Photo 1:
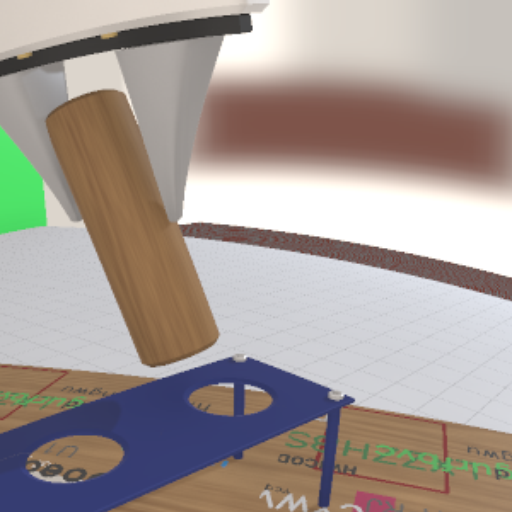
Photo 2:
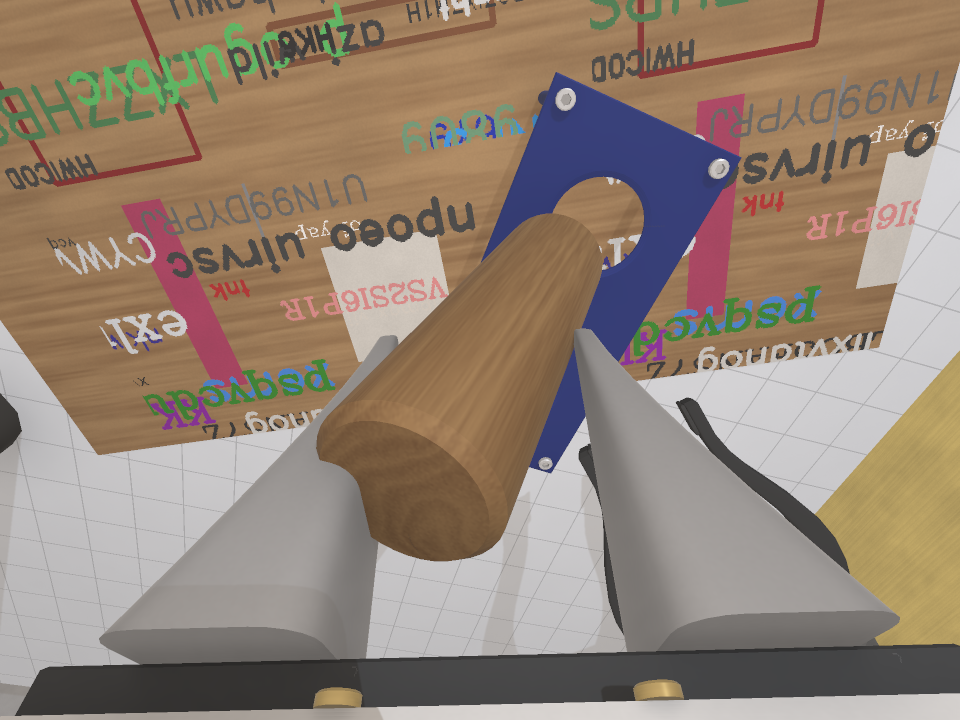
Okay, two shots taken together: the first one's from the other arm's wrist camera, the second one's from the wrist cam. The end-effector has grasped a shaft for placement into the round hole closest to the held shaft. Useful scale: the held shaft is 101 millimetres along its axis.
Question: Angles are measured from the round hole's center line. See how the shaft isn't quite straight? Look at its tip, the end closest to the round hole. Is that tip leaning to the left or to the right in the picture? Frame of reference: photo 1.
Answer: Right
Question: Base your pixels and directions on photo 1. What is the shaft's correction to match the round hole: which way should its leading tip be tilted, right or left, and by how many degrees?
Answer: Left, 19 degrees
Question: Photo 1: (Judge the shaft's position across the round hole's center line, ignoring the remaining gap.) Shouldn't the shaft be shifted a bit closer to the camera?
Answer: Yes
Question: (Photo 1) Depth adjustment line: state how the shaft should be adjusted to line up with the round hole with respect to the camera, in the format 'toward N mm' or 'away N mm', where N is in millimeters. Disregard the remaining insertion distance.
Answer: toward 2.3 mm
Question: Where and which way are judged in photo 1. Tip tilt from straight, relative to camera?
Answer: 8° toward the camera.
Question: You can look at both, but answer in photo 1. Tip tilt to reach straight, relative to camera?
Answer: 8° away from the camera.
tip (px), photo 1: (182, 352)
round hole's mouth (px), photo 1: (230, 395)
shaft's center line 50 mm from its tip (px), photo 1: (133, 229)
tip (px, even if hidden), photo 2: (552, 262)
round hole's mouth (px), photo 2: (597, 227)
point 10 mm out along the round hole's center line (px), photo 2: (604, 235)
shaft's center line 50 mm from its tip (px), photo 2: (505, 334)
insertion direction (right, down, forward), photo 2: [-0.01, -0.49, 0.87]
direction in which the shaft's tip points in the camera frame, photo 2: [0.34, -0.50, 0.80]
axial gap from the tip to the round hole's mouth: 16.9 mm
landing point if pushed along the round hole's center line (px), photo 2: (545, 247)
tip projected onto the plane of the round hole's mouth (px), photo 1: (183, 393)
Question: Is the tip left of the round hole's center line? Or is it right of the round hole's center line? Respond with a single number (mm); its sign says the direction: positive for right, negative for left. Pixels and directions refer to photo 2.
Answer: -17.0
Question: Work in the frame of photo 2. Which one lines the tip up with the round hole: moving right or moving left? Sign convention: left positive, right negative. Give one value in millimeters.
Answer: -17.0
